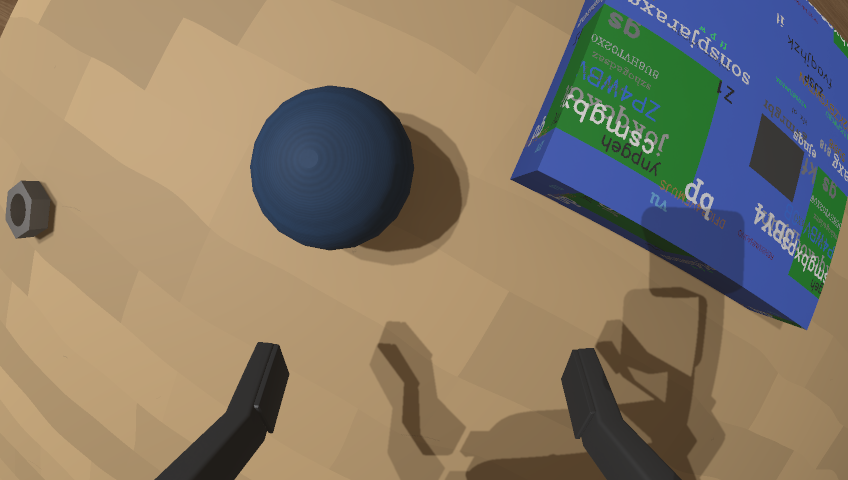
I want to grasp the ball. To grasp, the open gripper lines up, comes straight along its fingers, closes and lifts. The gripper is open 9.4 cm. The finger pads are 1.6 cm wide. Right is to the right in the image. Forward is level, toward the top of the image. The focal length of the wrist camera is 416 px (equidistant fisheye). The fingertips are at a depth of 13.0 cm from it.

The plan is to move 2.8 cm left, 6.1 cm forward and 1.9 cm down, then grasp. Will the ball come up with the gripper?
Yes

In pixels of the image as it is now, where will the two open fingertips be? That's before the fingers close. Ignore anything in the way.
(227, 180) and (479, 179)

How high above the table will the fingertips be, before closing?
4.1 cm
